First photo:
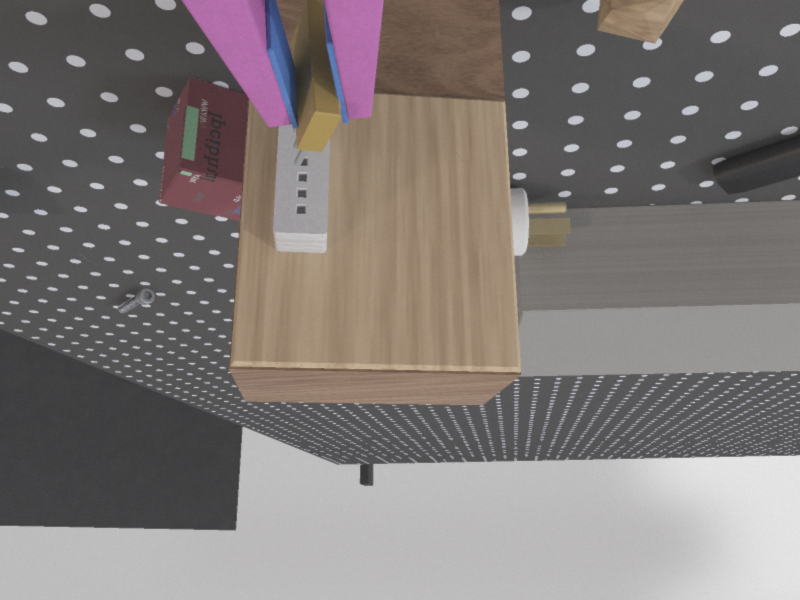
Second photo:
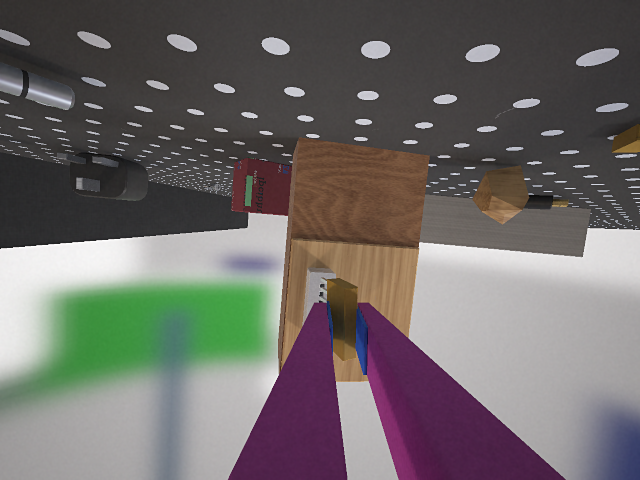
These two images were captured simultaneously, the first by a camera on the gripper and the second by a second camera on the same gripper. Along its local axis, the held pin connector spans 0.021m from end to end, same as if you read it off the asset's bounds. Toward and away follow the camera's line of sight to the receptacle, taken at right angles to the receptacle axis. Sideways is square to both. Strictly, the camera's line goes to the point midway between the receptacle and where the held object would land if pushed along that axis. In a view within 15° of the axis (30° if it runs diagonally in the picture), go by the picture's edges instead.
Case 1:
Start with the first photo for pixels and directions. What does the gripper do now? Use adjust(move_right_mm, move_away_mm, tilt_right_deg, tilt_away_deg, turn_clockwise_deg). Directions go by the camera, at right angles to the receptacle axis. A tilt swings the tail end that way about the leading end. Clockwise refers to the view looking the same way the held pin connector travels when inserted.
adjust(1.1, -4.9, -14, 0, 5)
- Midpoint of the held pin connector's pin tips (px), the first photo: (295, 121)
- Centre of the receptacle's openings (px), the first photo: (302, 168)
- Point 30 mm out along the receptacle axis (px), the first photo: (300, 77)
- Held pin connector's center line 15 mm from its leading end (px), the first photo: (315, 75)
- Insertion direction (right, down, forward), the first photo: [-0.11, 0.31, 0.94]
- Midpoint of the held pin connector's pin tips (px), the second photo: (321, 302)
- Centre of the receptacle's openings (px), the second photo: (320, 307)
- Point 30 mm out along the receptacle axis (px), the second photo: (337, 342)
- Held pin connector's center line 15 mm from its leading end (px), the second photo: (341, 317)
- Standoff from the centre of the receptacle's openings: 9.3 mm
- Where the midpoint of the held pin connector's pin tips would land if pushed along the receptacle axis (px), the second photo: (317, 295)
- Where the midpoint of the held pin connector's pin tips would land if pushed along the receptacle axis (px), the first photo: (296, 147)
